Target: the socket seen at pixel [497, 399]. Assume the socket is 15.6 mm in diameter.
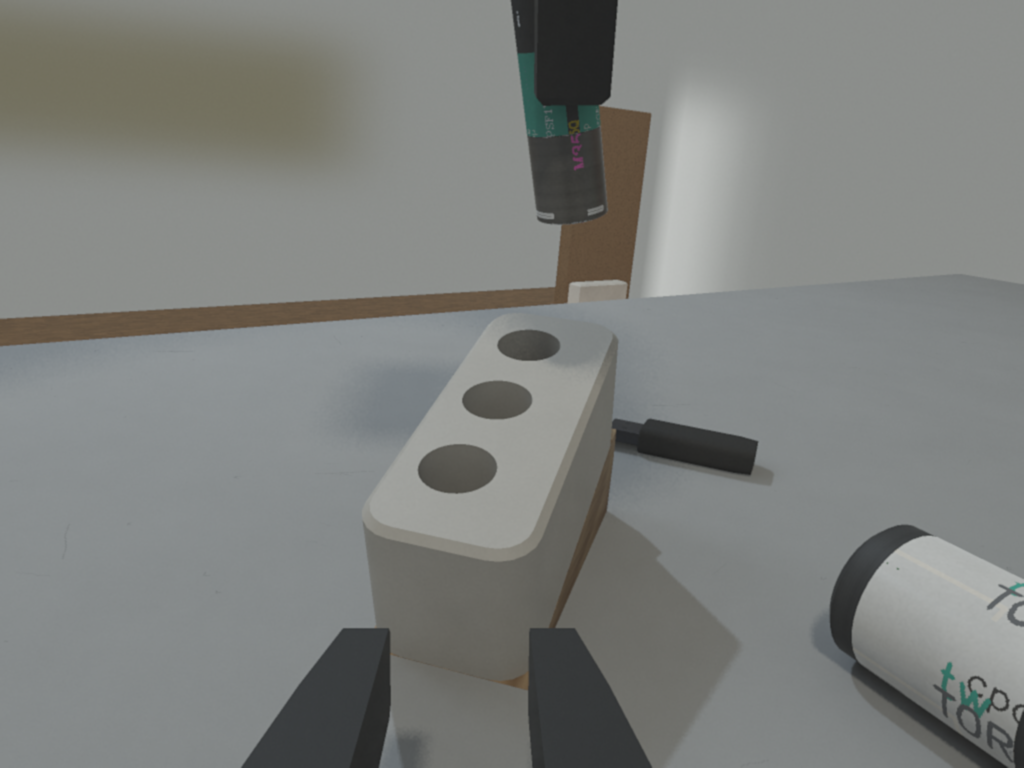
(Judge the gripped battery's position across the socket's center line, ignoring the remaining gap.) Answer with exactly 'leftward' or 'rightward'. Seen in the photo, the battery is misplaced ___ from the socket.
rightward
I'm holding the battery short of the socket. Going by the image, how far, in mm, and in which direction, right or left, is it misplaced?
15.3 mm, right
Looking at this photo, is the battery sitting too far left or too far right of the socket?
It's sitting too far right.
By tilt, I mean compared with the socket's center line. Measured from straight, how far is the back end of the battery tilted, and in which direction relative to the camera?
8°, away from the camera
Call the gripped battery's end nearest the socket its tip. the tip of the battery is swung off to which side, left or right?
right
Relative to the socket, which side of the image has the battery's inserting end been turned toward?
Right
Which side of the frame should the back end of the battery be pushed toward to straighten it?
Right
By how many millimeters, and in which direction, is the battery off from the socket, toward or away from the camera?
6.5 mm away from the camera
